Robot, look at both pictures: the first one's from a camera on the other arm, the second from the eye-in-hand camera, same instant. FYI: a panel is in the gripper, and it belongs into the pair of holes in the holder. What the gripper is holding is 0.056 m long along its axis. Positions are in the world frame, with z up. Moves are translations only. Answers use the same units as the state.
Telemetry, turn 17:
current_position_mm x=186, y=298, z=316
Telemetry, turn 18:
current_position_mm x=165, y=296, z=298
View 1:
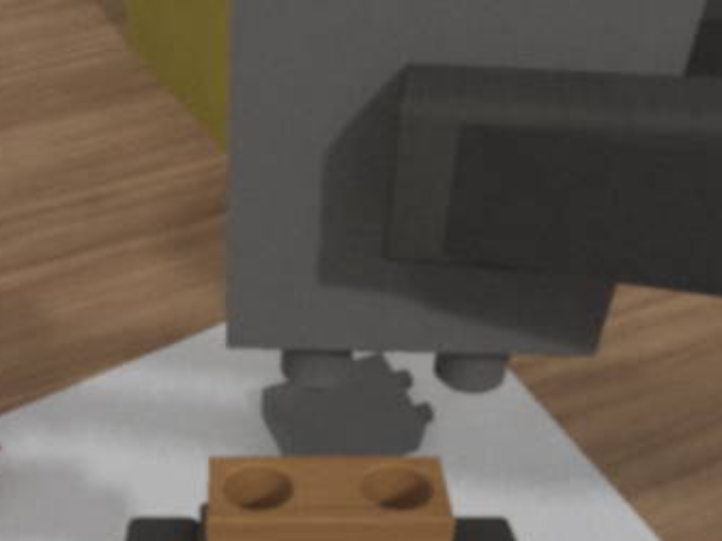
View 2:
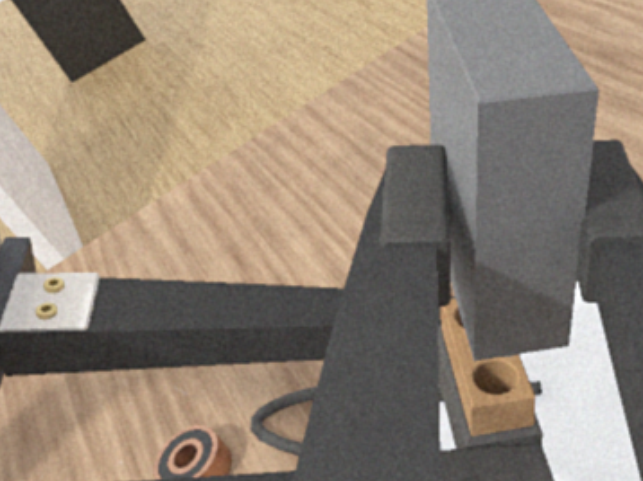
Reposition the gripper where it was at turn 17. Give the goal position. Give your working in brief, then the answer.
Now at x=165, y=296, z=298
Move by x=21, y=2, z=18
x: 165 + 21 = 186
y: 296 + 2 = 298
z: 298 + 18 = 316
So: x=186, y=298, z=316
